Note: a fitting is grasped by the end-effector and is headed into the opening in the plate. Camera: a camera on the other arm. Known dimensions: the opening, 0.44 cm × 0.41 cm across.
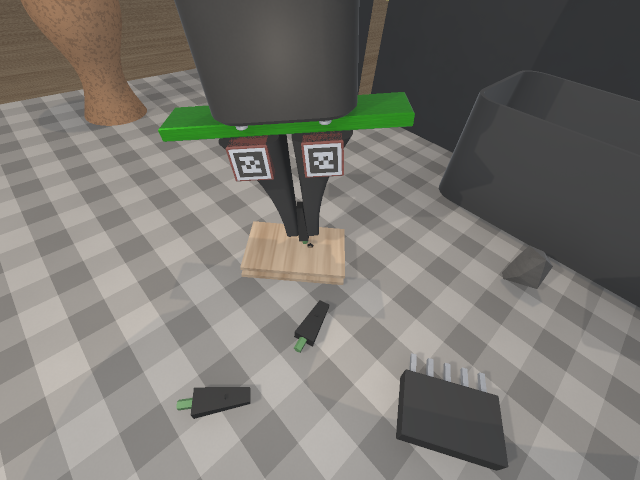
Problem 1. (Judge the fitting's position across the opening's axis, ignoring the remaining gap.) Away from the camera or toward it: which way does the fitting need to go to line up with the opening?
toward

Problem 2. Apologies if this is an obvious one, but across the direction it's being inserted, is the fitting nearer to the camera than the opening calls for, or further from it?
further

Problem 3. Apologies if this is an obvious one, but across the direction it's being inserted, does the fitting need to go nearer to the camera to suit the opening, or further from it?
nearer

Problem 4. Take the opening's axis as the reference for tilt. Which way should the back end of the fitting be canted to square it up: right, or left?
It should be canted right.

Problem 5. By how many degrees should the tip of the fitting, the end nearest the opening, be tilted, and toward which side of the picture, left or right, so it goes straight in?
8.5° to the left

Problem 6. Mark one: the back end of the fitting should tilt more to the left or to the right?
right

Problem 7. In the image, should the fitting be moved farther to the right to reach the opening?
Yes

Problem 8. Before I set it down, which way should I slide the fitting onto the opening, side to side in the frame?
Right
